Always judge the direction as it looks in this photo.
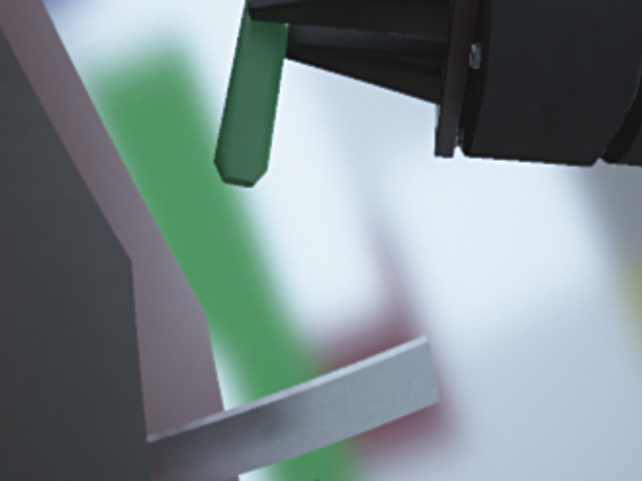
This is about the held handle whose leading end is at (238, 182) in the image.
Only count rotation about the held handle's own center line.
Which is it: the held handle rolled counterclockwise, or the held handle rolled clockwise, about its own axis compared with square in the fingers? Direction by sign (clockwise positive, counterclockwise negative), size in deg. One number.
19
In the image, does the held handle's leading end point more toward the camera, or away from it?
Toward
